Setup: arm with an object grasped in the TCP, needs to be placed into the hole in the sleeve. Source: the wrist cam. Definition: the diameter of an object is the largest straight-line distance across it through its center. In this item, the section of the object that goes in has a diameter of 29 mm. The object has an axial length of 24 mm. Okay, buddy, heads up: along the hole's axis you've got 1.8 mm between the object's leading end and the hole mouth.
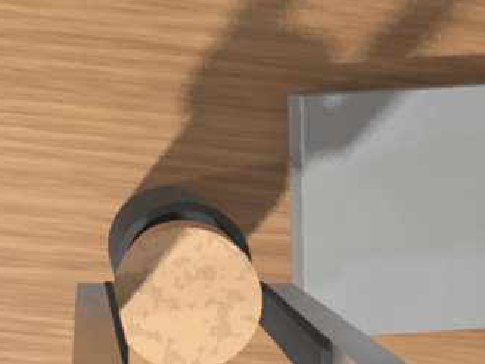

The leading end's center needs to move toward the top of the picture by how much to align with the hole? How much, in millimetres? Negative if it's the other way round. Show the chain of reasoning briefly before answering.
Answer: Leading end at (182, 268), hole at (183, 269)
Gap along the axis ≈ 1.8 mm
Pushed straight in, it lands at (180, 266)
Its miss has a component of 2.8 px toward the top of the picture
Scale that way ≈ 3.96 px/mm
Offset = 2.8 / 3.96 = 0.7 mm
So: -0.7
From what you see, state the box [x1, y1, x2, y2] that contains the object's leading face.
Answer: [134, 222, 230, 314]
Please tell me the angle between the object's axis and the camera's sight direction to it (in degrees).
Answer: 15°
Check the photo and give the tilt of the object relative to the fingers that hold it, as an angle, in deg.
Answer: 8°
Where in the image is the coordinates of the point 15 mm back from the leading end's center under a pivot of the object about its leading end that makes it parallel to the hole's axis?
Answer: (194, 286)
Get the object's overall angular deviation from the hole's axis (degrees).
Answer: 8°
